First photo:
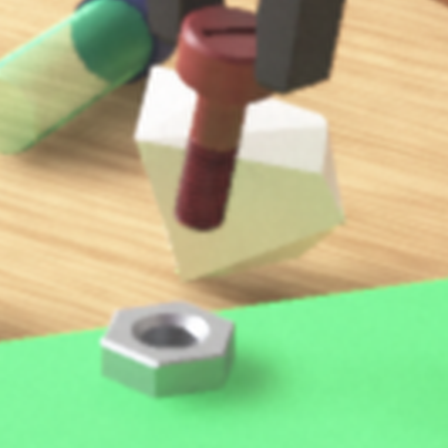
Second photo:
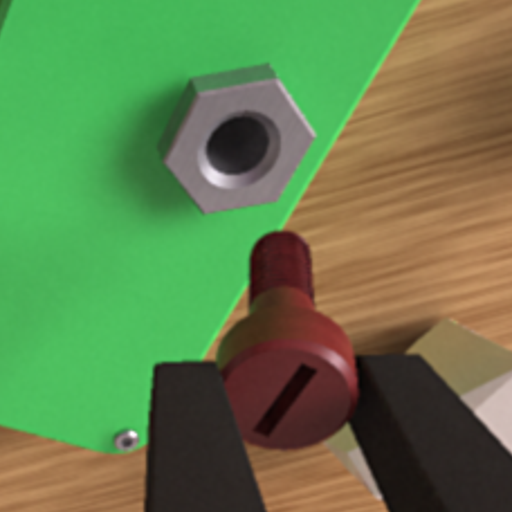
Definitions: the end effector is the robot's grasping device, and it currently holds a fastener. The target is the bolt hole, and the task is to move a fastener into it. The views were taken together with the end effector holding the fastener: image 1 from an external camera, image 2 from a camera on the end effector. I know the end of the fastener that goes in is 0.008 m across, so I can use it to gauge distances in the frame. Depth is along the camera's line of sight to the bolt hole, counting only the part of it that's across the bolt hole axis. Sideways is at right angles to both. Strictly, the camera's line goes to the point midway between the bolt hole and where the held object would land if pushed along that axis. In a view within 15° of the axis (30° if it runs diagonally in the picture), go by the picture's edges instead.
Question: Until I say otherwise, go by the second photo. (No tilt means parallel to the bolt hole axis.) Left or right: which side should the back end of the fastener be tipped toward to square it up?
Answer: Right
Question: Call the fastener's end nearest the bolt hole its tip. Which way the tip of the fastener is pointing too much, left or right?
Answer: It points too much to the right.
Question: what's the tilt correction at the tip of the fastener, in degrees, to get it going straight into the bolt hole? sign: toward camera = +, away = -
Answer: +7°
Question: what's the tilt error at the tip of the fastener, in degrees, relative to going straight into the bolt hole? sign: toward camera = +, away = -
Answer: -7°
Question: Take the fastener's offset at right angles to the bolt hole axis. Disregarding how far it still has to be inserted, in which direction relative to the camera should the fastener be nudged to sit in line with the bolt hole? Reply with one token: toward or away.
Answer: toward
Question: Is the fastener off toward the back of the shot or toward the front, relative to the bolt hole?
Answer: Toward the back
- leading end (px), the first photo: (198, 217)
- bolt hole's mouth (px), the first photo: (169, 331)
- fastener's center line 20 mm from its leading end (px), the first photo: (221, 106)
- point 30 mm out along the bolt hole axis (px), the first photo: (174, 145)
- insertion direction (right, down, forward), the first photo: [-0.07, 0.90, 0.42]
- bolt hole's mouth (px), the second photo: (239, 150)
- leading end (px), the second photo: (279, 255)
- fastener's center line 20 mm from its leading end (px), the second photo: (282, 337)
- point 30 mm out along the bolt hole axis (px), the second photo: (293, 260)
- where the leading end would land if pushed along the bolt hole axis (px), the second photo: (254, 202)
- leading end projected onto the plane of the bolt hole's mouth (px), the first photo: (195, 307)
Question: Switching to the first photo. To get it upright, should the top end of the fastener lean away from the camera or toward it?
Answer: away
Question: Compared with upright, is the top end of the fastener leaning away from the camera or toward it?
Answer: toward
